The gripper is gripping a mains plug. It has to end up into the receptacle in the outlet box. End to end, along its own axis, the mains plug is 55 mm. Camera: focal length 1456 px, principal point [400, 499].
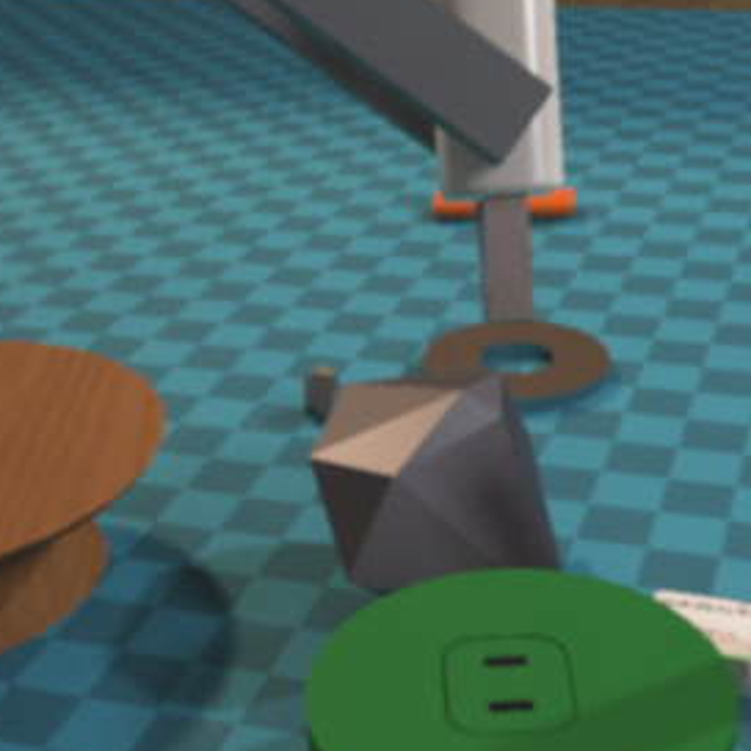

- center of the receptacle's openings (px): [508, 683]
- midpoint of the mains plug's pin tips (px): [507, 321]
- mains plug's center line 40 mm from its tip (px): [491, 45]
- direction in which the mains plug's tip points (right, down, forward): [0.07, 0.99, 0.15]
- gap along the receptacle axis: 67.7 mm
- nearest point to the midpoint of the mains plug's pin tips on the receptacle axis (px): [507, 321]
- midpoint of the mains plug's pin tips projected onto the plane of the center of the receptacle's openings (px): [508, 683]
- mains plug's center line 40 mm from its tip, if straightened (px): [507, 49]
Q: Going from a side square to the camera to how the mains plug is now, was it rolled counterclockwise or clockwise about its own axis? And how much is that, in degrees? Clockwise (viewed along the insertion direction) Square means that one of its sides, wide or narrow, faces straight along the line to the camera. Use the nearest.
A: counterclockwise, 6 degrees
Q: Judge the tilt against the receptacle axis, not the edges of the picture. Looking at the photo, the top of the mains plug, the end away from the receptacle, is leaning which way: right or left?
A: left
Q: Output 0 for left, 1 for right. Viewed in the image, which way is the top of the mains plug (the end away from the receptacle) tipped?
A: 0
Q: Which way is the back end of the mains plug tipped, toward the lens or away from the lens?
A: Away from the lens
